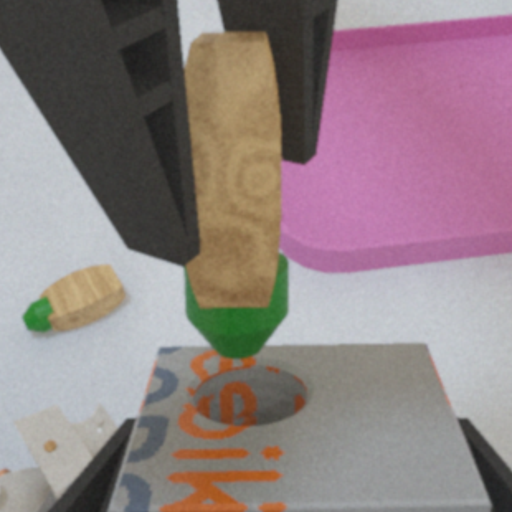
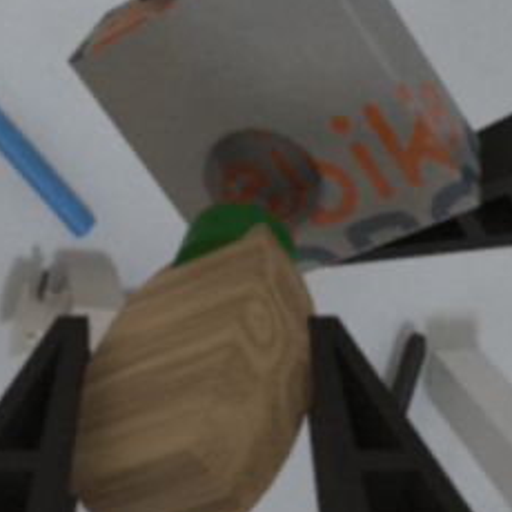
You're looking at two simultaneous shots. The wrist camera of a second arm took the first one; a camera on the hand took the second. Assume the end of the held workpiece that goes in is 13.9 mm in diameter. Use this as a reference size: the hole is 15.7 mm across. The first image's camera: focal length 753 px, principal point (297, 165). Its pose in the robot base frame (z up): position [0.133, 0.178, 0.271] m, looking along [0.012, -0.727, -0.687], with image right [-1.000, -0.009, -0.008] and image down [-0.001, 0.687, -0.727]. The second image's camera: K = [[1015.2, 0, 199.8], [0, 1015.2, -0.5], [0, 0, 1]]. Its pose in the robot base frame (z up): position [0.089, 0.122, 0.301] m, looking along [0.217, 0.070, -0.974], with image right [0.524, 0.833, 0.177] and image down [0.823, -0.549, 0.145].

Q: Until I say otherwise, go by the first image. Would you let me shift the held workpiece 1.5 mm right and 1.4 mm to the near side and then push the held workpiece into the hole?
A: Yes. It's already straight, so go ahead.
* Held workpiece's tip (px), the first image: (238, 347)
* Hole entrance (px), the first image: (250, 389)
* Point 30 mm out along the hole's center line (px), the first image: (246, 178)
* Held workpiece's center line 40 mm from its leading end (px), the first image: (231, 53)
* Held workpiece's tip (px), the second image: (250, 224)
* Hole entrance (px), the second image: (260, 185)
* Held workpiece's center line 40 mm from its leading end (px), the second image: (160, 484)
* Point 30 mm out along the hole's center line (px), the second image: (204, 346)
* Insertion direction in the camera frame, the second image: [0.24, -0.39, 0.89]
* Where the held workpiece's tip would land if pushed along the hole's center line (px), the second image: (258, 198)
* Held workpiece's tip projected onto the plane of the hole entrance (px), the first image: (239, 384)
